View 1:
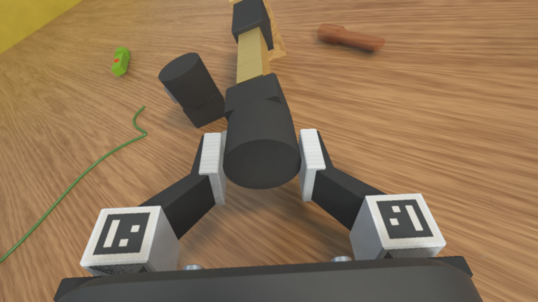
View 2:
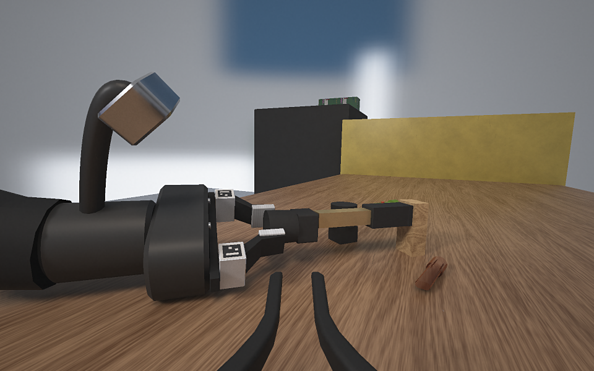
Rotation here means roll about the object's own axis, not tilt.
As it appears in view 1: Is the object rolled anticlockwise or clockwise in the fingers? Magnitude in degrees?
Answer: anticlockwise, 19°
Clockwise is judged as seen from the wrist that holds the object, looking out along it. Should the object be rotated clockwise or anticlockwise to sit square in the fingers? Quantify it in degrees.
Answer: clockwise, 19°
